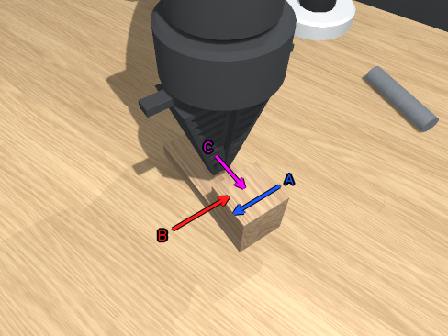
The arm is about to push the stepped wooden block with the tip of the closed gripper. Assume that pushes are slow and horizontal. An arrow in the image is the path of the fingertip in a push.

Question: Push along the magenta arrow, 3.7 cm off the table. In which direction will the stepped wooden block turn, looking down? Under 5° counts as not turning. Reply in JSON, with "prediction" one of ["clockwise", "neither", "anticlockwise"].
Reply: {"prediction": "neither"}
